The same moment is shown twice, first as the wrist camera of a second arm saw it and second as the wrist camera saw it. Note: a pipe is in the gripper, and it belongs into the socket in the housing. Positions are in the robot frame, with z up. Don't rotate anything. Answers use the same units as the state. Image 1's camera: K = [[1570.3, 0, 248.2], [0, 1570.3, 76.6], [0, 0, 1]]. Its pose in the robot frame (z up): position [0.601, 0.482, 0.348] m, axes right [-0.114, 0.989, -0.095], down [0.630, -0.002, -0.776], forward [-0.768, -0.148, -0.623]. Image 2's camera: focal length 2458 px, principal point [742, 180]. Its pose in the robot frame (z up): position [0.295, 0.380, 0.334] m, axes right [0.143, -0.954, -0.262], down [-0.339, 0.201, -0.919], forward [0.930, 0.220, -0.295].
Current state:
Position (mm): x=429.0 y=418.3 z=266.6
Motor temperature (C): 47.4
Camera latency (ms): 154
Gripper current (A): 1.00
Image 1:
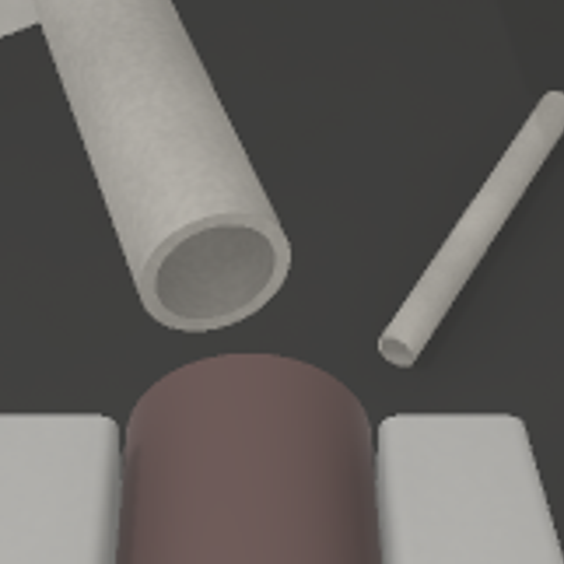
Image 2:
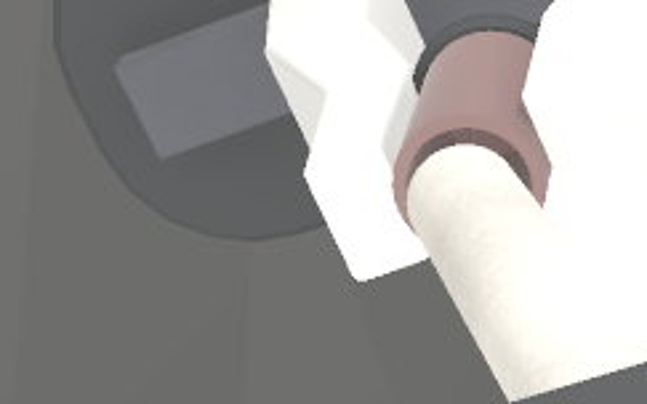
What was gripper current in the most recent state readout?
1.00 A

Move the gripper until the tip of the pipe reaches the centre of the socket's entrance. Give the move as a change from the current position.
x=13.2 y=3.7 z=-2.6
